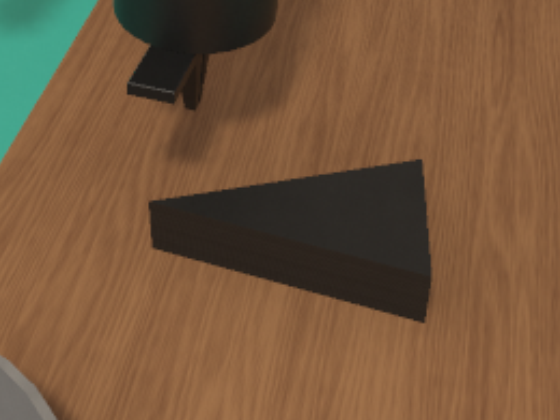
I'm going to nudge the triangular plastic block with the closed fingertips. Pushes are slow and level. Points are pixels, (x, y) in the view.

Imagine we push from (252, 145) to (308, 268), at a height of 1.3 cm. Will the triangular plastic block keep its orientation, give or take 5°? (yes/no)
no
